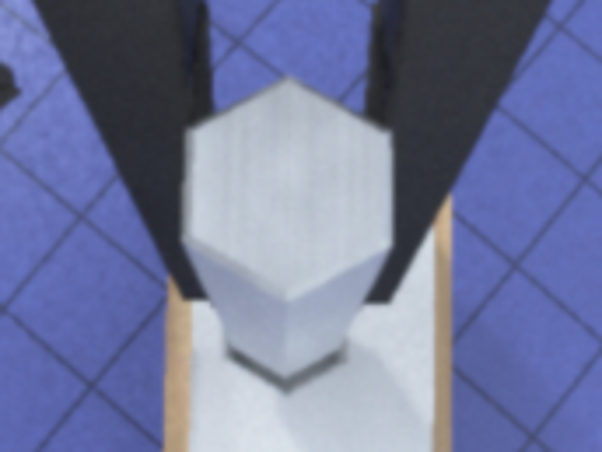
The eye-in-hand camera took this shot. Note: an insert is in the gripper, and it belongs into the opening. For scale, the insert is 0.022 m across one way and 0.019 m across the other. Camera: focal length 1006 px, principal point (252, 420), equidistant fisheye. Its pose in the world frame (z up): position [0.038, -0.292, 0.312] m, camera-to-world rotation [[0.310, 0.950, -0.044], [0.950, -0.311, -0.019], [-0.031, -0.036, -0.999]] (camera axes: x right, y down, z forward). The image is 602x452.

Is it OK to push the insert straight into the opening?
Yes. It's lined up and straight, so slide it straight in.

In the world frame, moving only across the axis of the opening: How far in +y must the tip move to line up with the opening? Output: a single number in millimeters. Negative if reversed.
0.0

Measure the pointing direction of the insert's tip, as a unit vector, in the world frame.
[0.00, 0.00, -1.00]
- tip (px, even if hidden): (286, 316)
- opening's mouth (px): (285, 324)
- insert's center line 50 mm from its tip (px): (286, 262)
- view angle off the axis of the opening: 8 degrees
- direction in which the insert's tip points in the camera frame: [0.03, 0.04, 1.00]
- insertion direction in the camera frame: [0.03, 0.04, 1.00]

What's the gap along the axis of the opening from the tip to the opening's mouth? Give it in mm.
Unclear from nearly end-on: roughly 6 to 26 mm. A side view would settle it.
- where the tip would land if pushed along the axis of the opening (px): (285, 324)
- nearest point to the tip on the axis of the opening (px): (286, 316)
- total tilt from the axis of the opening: 0 degrees
